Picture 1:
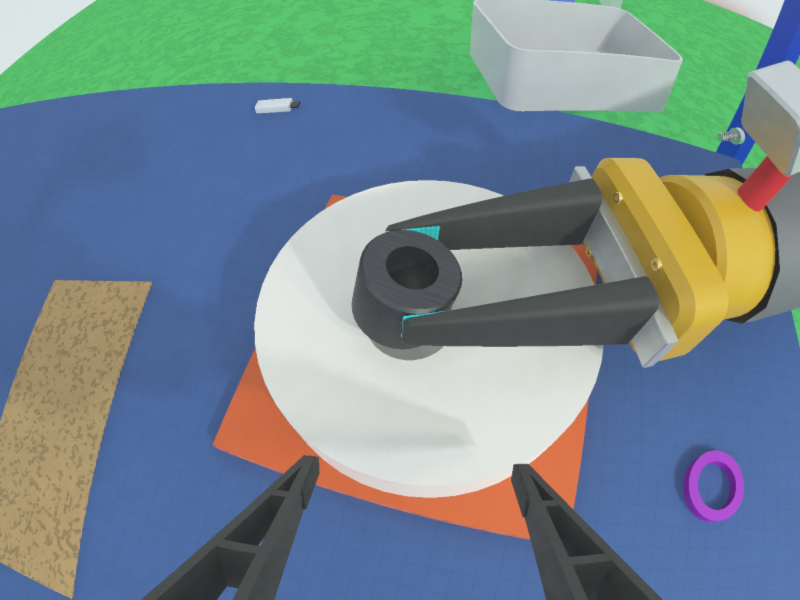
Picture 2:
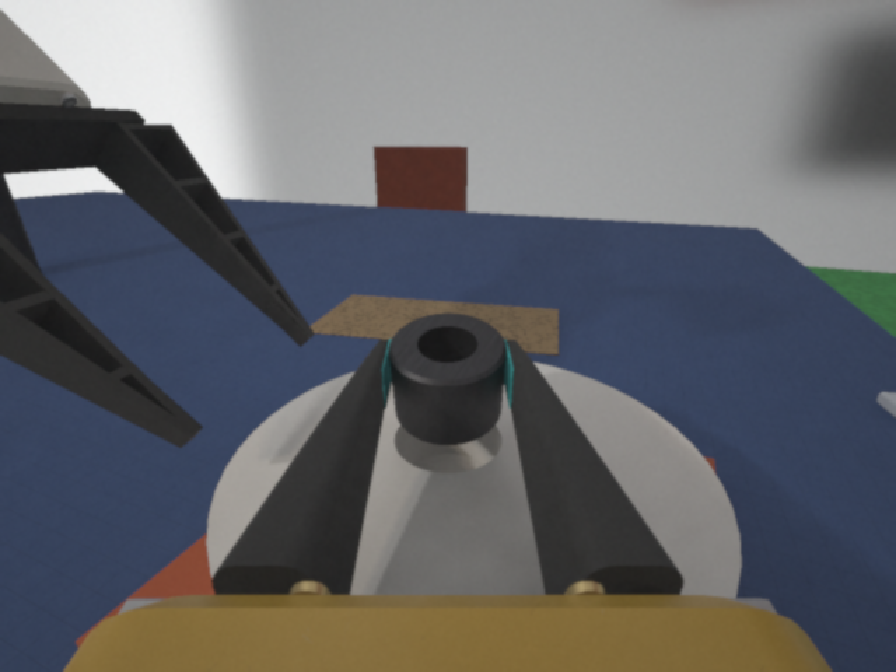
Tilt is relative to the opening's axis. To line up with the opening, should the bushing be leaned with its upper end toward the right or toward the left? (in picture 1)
Its upper end should be leaned toward the left.
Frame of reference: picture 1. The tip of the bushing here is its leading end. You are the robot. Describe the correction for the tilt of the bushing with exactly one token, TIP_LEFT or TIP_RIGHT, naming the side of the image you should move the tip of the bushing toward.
TIP_RIGHT
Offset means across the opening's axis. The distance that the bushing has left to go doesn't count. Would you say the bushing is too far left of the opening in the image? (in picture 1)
Yes
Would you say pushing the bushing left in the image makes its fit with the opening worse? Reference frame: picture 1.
Yes
